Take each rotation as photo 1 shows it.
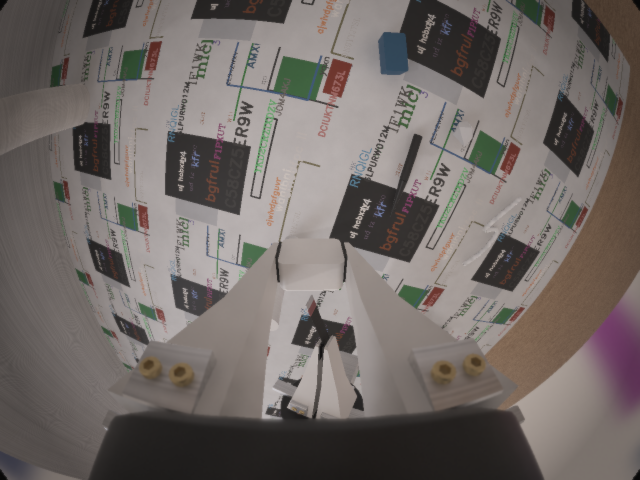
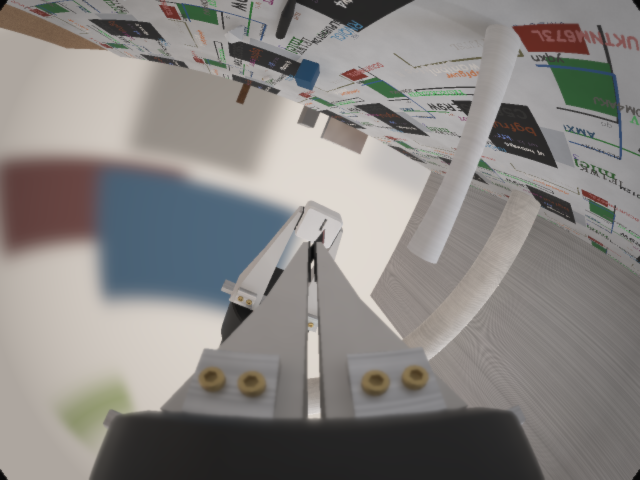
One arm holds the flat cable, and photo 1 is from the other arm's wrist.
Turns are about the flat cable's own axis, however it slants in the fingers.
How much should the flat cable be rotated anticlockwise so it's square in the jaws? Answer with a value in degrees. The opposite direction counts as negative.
-3
